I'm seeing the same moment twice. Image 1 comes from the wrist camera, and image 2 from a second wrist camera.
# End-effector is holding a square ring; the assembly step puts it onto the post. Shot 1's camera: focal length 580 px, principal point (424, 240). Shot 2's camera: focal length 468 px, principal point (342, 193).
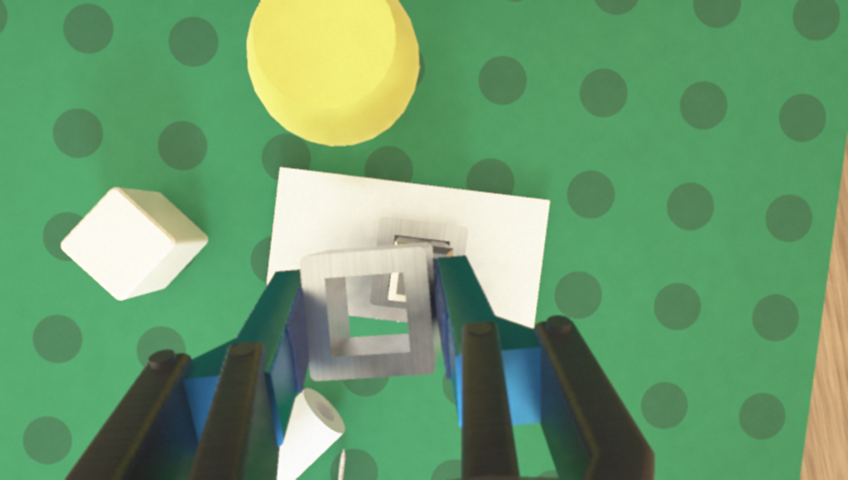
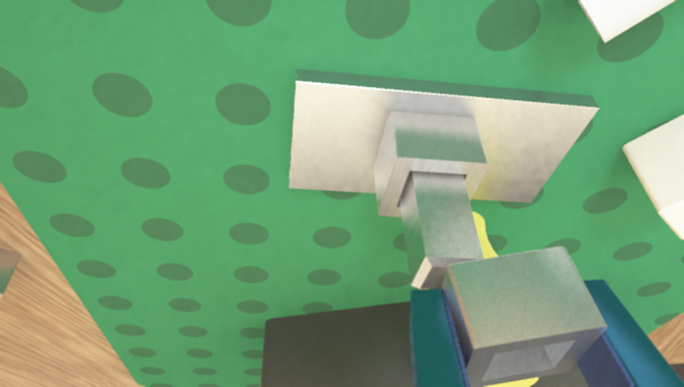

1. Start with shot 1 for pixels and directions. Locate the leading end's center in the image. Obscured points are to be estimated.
(381, 301)

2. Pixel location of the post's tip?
(421, 274)

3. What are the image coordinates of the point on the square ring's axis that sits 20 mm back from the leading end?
(368, 313)

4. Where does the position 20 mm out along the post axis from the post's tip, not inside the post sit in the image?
(422, 281)

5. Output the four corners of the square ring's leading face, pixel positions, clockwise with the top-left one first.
(322, 250), (431, 241), (441, 352), (332, 358)

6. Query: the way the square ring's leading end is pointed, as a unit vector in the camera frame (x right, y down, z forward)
[0.09, -0.05, 0.99]

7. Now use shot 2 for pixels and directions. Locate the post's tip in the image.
(447, 278)

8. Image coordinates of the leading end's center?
(495, 283)

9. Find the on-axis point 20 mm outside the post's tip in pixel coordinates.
(460, 346)

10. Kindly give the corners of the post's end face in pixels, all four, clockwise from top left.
(431, 266), (476, 268), (461, 290), (419, 288)

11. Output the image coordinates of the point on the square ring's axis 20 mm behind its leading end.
(524, 356)

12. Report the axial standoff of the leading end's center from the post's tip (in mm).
5.5 mm

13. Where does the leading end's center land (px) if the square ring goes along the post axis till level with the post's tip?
(490, 266)

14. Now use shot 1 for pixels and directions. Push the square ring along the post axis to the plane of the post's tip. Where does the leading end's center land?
(382, 298)

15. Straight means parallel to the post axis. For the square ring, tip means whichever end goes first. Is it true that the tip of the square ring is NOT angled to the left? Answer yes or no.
yes

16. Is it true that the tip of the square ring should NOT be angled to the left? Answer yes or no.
no

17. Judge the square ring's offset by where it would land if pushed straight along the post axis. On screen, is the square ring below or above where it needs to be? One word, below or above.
below

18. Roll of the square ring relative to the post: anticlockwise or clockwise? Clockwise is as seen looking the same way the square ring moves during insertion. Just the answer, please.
anticlockwise

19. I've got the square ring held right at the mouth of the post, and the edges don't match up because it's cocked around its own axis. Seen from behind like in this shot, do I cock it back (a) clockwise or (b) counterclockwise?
a

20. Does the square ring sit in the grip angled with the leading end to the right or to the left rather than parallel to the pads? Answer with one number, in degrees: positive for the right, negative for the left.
7
